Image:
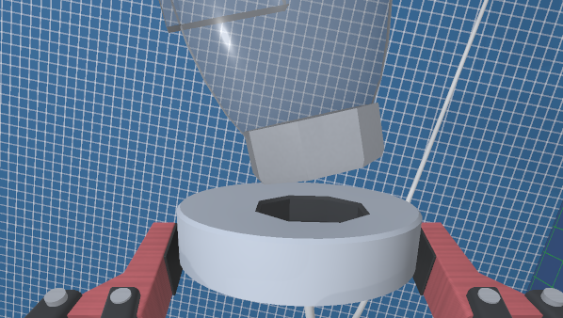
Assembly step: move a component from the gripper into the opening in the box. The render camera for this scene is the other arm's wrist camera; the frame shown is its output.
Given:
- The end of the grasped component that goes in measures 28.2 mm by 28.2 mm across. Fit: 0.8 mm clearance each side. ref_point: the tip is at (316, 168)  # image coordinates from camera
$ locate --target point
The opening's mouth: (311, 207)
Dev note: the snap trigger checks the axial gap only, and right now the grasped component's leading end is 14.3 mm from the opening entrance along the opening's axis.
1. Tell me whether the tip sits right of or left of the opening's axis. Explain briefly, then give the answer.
Tip at (316, 168), opening at (311, 207)
Gap along the axis ≈ 14.3 mm
Pushed straight in, it lands at (313, 227)
Its miss has a component of 3.8 px right
Scale that way ≈ 3.75 px/mm
Offset = 3.8 / 3.75 = 1.0 mm
So: Right
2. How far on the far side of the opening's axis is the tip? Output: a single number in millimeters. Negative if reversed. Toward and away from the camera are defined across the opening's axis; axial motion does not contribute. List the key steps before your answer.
Tip at (316, 168), opening at (311, 207)
Gap along the axis ≈ 14.3 mm
Pushed straight in, it lands at (313, 227)
Its miss has a component of 19.8 px toward the camera
Scale that way ≈ 0.97 px/mm
Offset = 19.8 / 0.97 = 20.4 mm
So: -20.4
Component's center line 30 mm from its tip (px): (291, 26)
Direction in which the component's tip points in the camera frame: [0.21, 0.94, 0.27]
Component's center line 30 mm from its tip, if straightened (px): (323, 22)
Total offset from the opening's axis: 20.5 mm
